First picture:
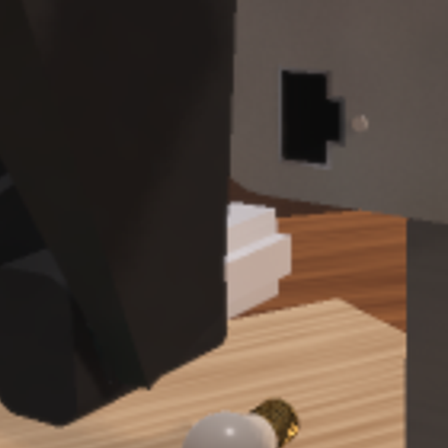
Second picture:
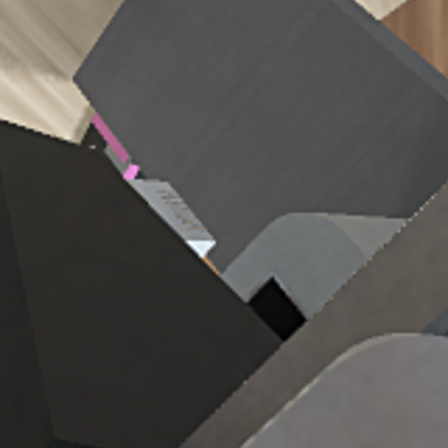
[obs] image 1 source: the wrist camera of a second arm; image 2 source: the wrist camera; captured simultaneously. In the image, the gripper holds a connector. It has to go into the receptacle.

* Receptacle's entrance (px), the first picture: (304, 117)
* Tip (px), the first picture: (257, 247)
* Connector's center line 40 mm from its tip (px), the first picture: (46, 339)
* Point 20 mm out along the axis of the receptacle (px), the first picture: (215, 145)
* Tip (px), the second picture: (178, 228)
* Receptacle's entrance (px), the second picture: (283, 328)
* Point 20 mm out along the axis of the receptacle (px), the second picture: (178, 330)
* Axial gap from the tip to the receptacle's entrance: 8.9 mm
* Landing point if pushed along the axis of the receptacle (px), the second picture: (221, 230)
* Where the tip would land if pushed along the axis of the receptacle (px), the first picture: (293, 232)
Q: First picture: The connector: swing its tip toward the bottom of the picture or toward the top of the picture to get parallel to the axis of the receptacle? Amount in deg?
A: 0.0°
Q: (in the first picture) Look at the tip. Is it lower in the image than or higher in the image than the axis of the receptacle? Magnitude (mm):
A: Lower, 14.0 mm
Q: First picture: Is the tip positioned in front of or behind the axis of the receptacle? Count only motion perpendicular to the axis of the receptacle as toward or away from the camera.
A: Behind
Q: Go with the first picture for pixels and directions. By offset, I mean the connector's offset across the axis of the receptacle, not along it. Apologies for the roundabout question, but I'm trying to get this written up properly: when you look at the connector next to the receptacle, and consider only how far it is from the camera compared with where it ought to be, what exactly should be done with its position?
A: Move it closer to the camera
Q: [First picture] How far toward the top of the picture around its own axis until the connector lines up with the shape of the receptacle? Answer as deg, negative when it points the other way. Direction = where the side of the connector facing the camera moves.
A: -1.1
